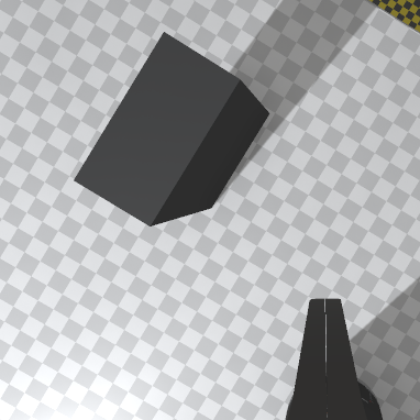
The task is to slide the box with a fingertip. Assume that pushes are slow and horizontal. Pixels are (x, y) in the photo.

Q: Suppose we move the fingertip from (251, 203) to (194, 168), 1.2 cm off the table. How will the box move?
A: It slides, and turns clockwise by about 30° (seen from above).
